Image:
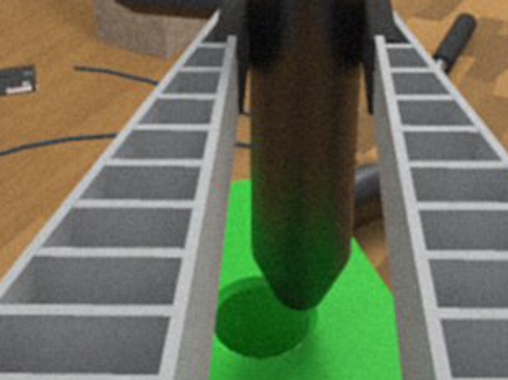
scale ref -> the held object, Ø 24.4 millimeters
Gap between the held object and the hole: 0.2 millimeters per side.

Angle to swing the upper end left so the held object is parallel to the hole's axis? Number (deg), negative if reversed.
0.8
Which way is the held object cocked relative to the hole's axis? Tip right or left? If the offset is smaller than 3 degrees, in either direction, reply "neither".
neither
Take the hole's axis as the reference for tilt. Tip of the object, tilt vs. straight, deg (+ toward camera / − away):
-3.6°
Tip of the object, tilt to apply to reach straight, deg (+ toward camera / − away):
3.6°
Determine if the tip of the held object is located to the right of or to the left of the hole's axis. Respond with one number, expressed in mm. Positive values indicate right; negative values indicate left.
9.9
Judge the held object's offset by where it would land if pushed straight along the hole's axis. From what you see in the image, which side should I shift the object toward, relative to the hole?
The left
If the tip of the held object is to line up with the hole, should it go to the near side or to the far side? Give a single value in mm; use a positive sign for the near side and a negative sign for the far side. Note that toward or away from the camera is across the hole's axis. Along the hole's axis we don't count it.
0.4
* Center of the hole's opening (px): (261, 314)
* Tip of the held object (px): (300, 291)
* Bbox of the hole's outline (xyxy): [212, 280, 310, 352]
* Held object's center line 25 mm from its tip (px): (301, 214)
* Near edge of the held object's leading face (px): (300, 310)
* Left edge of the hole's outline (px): (212, 315)
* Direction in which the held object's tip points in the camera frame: [-0.01, 0.89, 0.46]
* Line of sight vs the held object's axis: 44.1 degrees
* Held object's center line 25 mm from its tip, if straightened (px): (300, 210)
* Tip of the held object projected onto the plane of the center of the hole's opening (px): (300, 312)
